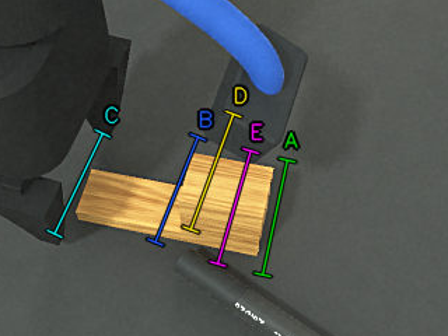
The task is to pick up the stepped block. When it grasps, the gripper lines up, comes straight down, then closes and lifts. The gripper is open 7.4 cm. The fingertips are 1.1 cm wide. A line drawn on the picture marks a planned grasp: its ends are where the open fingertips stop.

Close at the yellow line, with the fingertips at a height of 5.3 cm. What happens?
The fingers miss it, and close on air.
